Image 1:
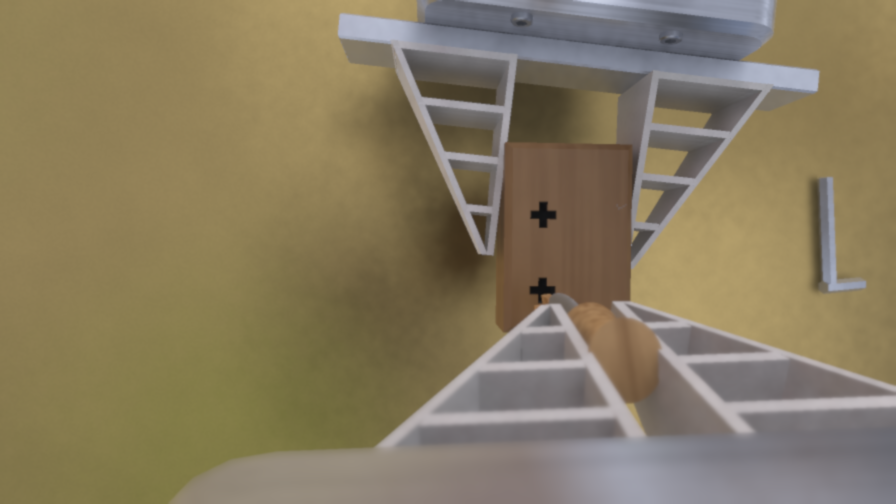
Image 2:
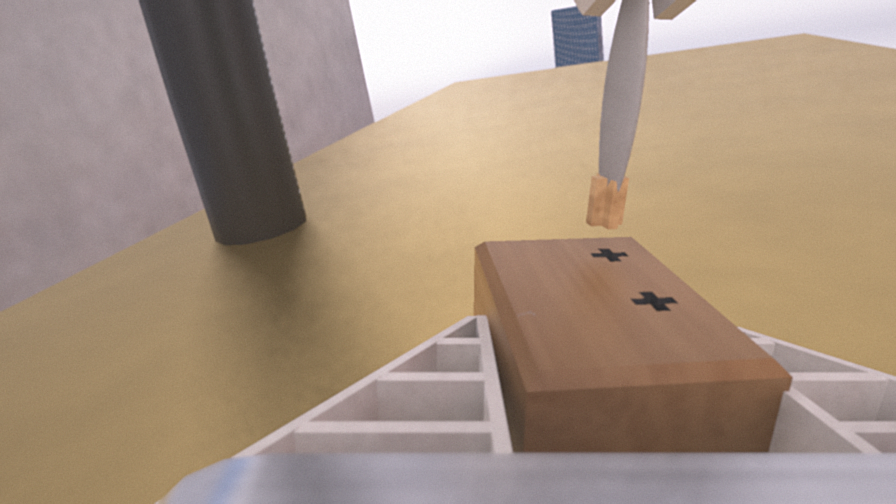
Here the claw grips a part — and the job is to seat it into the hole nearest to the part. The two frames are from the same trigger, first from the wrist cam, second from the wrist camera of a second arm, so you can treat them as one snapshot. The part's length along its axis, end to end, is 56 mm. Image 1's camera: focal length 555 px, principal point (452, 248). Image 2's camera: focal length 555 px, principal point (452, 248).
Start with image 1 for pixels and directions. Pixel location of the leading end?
(547, 307)
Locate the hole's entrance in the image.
(542, 290)
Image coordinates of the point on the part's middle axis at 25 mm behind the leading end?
(571, 324)
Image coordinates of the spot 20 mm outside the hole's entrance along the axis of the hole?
(563, 299)
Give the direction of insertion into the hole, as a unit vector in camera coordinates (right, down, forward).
[-0.05, -0.02, 1.00]
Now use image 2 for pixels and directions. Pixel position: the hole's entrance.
(609, 254)
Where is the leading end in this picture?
(603, 224)
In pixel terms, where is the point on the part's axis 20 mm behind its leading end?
(620, 105)
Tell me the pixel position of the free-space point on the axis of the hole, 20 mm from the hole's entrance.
(621, 136)
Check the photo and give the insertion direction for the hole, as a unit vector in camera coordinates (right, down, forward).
[0.00, 0.94, 0.35]
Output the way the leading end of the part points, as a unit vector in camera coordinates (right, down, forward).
[-0.04, 0.94, 0.35]
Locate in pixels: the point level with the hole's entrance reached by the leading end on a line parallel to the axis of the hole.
(601, 247)
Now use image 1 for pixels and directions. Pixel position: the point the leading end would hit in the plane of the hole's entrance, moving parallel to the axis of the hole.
(543, 305)
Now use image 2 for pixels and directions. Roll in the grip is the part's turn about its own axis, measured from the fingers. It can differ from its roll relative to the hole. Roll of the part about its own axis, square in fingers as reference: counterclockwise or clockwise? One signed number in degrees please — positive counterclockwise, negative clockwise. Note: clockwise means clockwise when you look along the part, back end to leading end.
6.6
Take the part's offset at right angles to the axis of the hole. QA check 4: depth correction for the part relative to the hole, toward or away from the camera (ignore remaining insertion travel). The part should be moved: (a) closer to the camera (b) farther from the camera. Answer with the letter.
a
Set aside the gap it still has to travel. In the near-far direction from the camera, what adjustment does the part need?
Move it nearer the camera.
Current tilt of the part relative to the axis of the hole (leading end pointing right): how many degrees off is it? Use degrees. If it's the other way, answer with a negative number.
-2.0
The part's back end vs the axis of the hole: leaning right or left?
Right
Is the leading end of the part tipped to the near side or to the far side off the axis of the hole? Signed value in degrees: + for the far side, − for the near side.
-0.9
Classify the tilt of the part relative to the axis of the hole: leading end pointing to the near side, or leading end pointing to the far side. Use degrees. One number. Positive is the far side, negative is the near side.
-0.9
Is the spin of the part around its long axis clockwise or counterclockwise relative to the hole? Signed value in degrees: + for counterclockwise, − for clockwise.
9.4
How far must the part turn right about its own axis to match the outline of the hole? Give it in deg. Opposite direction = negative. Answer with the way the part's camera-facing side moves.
-9.4
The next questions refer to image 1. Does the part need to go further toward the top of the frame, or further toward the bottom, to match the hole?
Further toward the top
